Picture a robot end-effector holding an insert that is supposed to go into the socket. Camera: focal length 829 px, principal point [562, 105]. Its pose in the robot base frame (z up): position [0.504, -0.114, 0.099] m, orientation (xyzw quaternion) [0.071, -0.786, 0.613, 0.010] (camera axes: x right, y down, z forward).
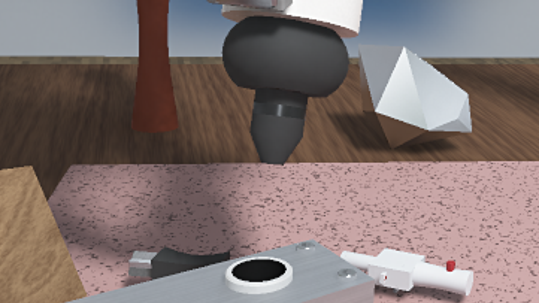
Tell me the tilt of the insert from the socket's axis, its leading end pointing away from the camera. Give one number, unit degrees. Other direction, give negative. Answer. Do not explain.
-18

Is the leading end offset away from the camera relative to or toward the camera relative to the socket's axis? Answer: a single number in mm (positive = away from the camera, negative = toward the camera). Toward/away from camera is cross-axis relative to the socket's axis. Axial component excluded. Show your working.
Leading end at [272, 164], socket at [259, 270]
Gap along the axis ≈ 29.6 mm
Pushed straight in, it lands at [270, 265]
Its miss has a component of 3.7 px away from the camera
Scale that way ≈ 1.63 px/mm
Offset = 3.7 / 1.63 = 2.3 mm
Final answer: 2.3

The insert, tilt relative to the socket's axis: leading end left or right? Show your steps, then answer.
Leading end at [272, 164]
30 mm back along its center line: [287, 53]
If it were straight, that would be at [274, 54]
The difference has a component of 13.8 px right
At about 4.0 px/mm, that's 13.8 / 4.0 = 3.4 mm
Its top leans asin(3.4 / 30) = 7° that way, so its leading end points left
Final answer: left

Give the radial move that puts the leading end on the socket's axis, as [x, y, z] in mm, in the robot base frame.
[1.7, 3.3, 0.0]

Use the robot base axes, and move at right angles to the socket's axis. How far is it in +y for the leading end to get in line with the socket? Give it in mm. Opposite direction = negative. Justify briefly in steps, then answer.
Move right ≈ -2.9 mm, along [-0.91, -0.41, 0.00]
Move away from the camera ≈ -2.3 mm, along [0.41, -0.91, 0.00]
y: -2.9 × -0.41 + -2.3 × -0.91 = 3.3 mm
Final answer: 3.3

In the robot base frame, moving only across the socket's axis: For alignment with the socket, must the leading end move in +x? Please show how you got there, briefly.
Move right ≈ -2.9 mm, along [-0.91, -0.41, 0.00]
Move away from the camera ≈ -2.3 mm, along [0.41, -0.91, 0.00]
x: -2.9 × -0.91 + -2.3 × 0.41 = 1.7 mm
Final answer: yes

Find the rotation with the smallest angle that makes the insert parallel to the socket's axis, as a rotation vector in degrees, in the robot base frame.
[-19, -1, 0]

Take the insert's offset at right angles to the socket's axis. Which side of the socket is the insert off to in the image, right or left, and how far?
Right, 2.9 mm

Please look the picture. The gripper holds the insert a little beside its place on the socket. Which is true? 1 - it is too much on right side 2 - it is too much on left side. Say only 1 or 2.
1

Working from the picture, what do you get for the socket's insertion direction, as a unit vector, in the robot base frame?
[0.00, 0.00, -1.00]

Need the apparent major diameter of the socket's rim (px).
55

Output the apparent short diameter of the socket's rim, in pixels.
23

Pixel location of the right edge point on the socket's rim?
[286, 268]

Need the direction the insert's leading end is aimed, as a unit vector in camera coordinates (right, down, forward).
[-0.11, 0.99, -0.09]
